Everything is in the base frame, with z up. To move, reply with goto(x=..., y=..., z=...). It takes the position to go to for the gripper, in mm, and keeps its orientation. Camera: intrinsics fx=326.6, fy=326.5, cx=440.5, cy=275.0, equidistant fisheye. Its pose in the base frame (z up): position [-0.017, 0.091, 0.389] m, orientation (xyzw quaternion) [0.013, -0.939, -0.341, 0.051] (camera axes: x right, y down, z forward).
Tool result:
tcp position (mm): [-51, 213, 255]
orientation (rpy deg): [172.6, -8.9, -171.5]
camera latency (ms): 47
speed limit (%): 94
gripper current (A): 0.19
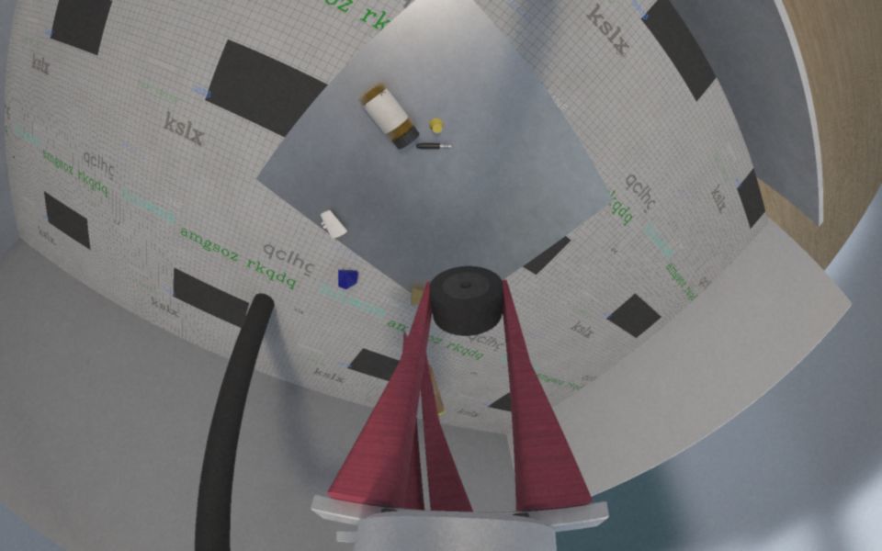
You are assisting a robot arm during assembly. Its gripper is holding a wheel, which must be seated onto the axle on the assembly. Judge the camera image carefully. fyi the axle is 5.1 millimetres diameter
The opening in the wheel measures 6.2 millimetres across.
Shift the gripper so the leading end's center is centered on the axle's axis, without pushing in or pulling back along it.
goto(x=-17, y=219, z=253)
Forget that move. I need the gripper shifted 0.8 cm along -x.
goto(x=-59, y=213, z=255)
